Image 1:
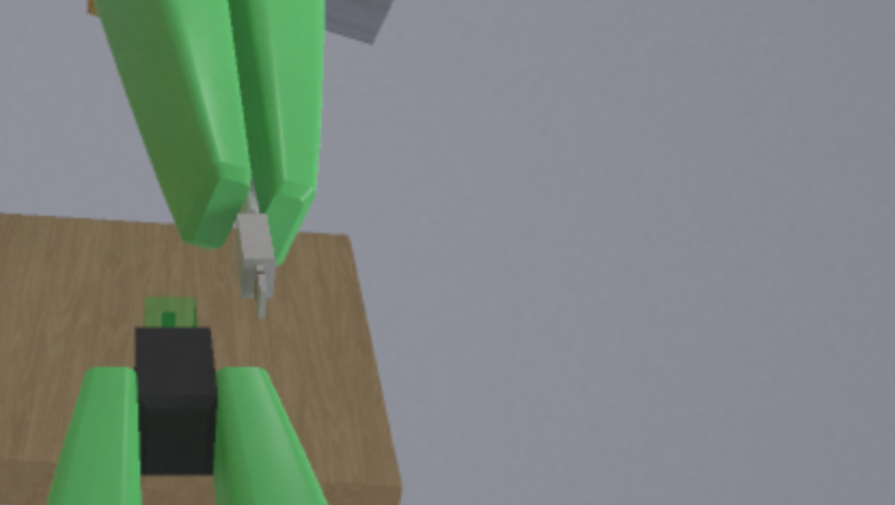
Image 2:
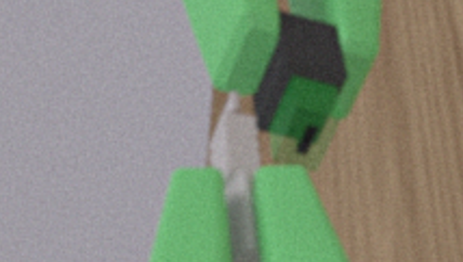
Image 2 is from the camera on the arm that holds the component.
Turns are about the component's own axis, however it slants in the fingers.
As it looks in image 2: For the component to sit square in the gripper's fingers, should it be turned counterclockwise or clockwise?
counterclockwise
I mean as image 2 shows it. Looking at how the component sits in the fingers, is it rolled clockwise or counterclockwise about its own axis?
clockwise
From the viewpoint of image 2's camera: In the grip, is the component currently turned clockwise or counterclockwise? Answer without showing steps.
clockwise
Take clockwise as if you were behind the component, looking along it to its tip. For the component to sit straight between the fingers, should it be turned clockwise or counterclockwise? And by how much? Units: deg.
counterclockwise, 17 deg
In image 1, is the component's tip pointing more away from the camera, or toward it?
toward
